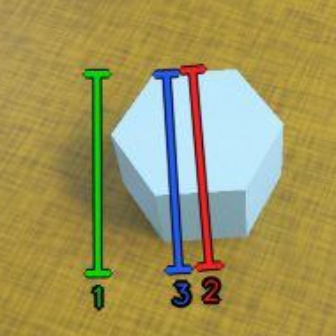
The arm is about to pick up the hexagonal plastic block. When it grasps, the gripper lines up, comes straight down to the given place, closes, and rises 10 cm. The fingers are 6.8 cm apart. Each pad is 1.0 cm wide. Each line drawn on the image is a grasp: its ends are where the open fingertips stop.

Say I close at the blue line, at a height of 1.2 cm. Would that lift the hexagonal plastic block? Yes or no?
Yes
